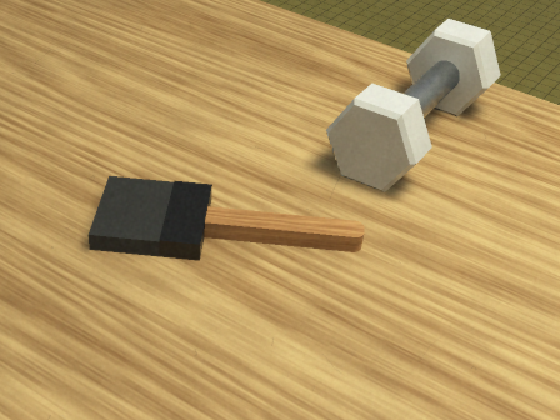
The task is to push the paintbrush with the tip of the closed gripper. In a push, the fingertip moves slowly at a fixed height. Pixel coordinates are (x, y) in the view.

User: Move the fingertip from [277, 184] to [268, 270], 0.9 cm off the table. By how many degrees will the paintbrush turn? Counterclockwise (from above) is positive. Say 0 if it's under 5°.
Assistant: -36

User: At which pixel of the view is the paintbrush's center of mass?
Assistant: [196, 220]
